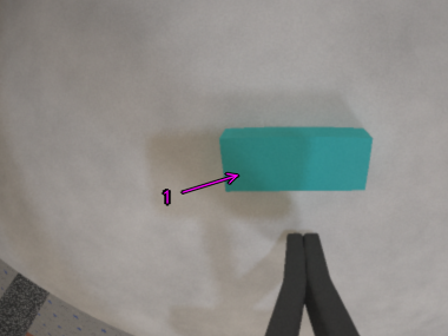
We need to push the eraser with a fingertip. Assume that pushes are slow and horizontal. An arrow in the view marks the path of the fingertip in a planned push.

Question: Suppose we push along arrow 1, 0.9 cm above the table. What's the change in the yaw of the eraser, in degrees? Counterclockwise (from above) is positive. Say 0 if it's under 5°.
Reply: 0

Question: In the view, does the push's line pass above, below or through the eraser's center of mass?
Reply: Through it

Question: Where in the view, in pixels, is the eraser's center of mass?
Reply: (295, 158)

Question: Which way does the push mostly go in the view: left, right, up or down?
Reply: right

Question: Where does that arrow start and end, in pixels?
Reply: From (182, 192) to (237, 175)
